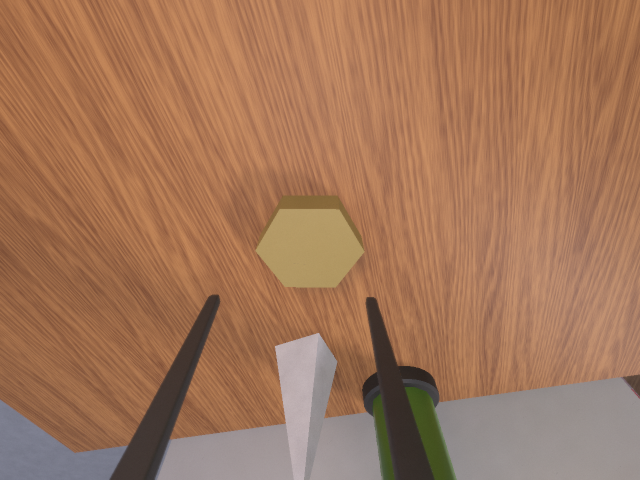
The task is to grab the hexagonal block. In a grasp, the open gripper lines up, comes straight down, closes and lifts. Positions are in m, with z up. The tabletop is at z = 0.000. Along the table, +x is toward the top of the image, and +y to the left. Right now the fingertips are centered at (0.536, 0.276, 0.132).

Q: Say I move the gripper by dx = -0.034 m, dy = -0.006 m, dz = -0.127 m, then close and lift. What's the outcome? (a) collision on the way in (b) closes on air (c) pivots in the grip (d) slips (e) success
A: a
